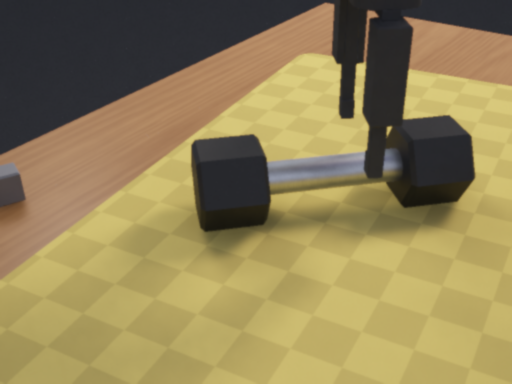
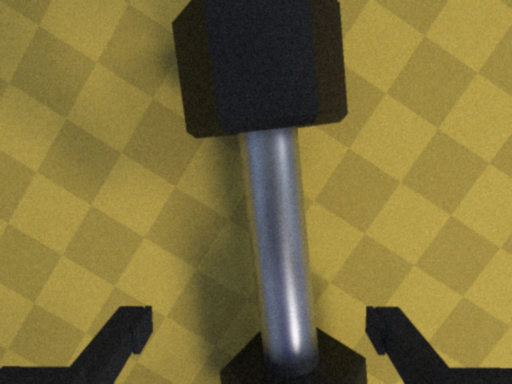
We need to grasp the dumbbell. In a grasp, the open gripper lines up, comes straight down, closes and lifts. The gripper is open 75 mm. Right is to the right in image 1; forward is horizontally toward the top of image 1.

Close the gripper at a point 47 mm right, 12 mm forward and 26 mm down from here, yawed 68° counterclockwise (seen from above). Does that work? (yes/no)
no
